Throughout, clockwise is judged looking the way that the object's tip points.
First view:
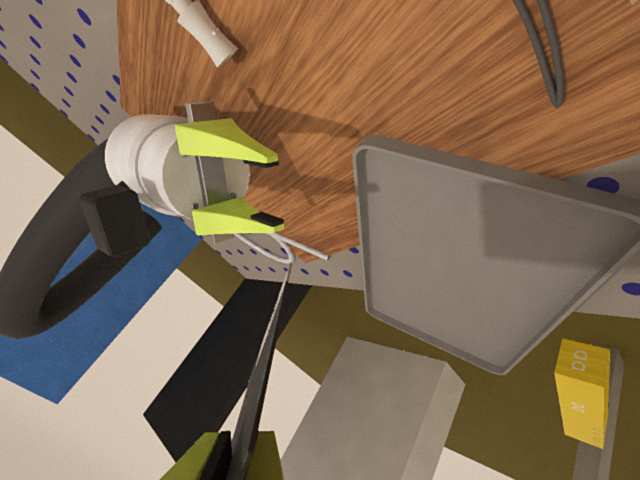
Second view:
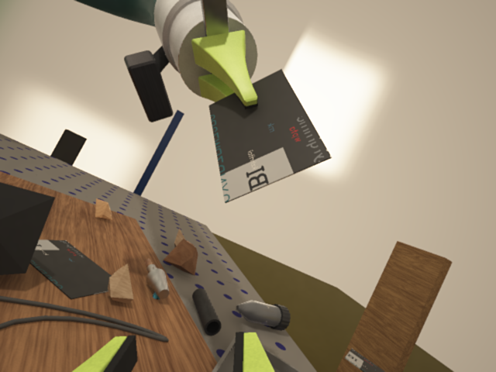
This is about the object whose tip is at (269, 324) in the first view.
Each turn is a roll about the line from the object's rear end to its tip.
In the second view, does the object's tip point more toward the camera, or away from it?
Toward
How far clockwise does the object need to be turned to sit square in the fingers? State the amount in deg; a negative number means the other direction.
-21
